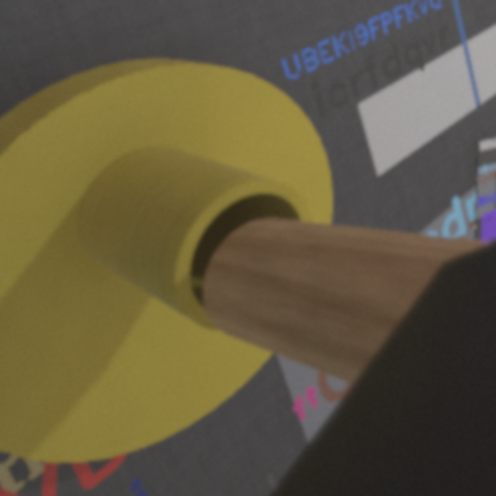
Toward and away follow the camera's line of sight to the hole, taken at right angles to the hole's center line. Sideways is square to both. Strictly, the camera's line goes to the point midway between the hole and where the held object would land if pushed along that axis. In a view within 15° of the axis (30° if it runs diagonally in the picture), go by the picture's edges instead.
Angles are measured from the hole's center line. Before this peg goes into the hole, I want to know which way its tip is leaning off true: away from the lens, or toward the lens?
Away from the lens
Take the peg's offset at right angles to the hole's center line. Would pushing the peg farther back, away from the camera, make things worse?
Yes
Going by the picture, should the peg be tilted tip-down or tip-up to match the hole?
tip-up
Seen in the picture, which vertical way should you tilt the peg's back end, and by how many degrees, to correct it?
Down, 5°
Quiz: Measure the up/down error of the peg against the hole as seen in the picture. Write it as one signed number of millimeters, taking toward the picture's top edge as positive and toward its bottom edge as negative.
-2.9 mm
